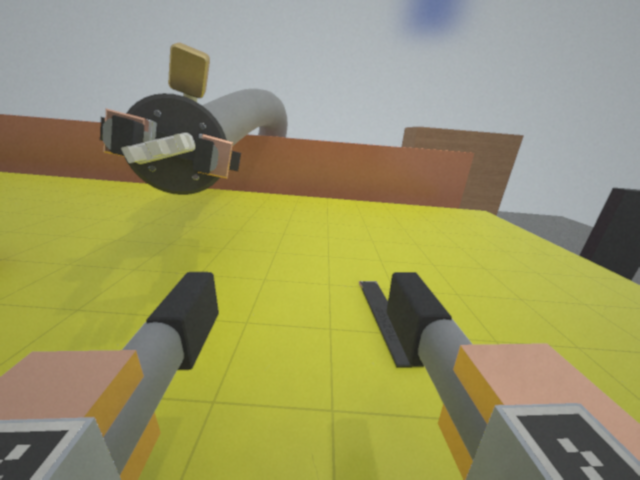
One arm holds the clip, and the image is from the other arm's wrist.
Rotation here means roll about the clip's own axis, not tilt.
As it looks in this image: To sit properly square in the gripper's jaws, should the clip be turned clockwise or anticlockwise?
clockwise
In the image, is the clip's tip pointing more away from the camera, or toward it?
toward
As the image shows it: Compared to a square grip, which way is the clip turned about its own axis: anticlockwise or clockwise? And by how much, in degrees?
29° anticlockwise
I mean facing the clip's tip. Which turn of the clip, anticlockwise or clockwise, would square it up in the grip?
clockwise
